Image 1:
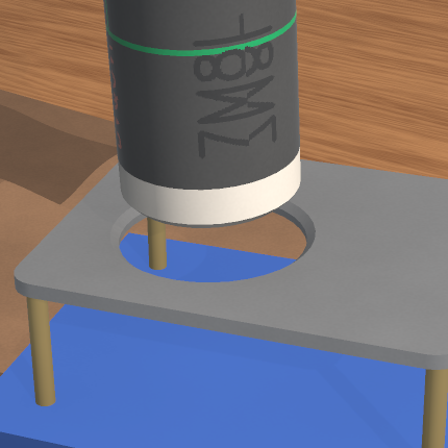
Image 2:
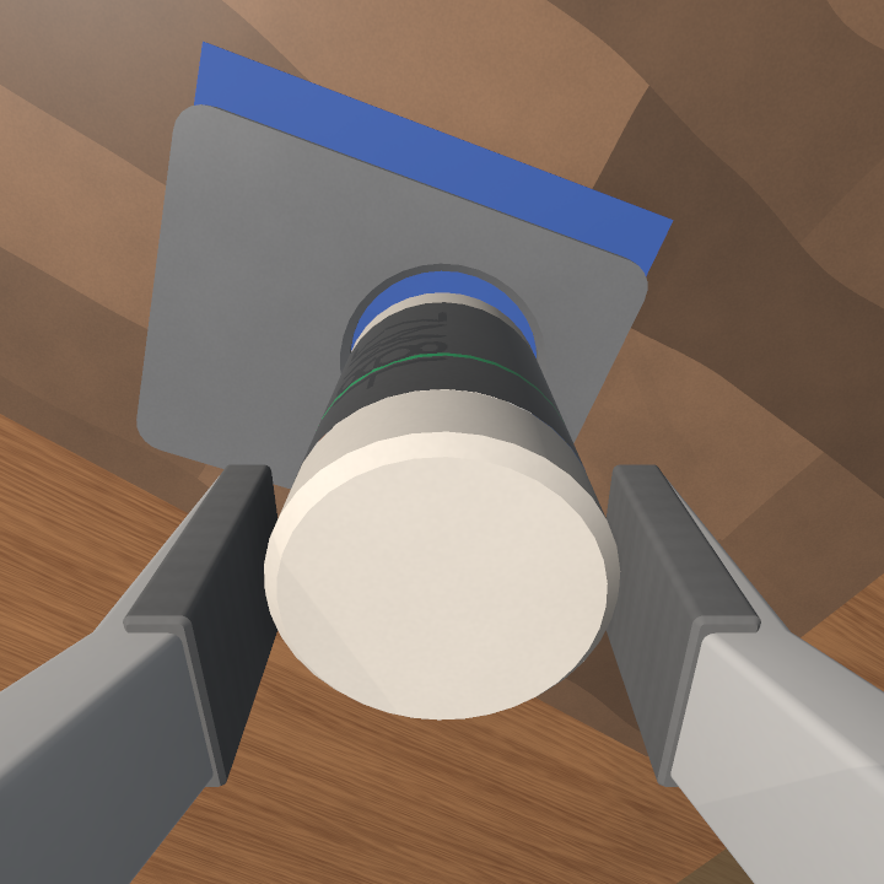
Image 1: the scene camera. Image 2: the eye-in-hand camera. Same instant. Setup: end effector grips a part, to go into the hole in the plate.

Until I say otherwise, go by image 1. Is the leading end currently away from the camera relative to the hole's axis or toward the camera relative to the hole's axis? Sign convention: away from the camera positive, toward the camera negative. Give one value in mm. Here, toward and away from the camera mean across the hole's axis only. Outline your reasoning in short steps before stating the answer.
Image 1: leading end at (210, 189), hole at (212, 232)
Image 2: leading end at (442, 386), hole at (442, 369)
Let g be the gap along the axis, d the offset away from image 1's camera, and s the offset to the right in image 1
s ≈ -0.2 mm
In image 1 it looks 10.3 mm out along the axis: 0.89 g + 0.47 d = 10.3
In image 2 it looks 4.0 mm out along the axis: 0.34 g + 0.93 d + 0.12 s = 4.0
Solving: g = 11.5 mm, d = 0.1 mm
=> +0.1
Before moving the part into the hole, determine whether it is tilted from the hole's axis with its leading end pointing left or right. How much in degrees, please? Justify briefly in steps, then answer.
Leading end at (210, 189)
30 mm back along its center line: (203, 73)
If it were straight, that would be at (208, 72)
The difference has a component of 4.3 px left
At about 4.33 px/mm, that's 4.3 / 4.33 = 1.0 mm
Its back end leans asin(1.0 / 30) = 2° that way, so its leading end points right
=> 2 degrees right
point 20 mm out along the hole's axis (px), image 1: (210, 157)
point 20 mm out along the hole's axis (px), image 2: (439, 401)
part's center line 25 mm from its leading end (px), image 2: (442, 433)
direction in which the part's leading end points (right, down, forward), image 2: [0.00, -0.43, 0.90]
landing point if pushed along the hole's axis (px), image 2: (443, 369)
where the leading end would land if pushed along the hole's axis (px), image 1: (211, 232)
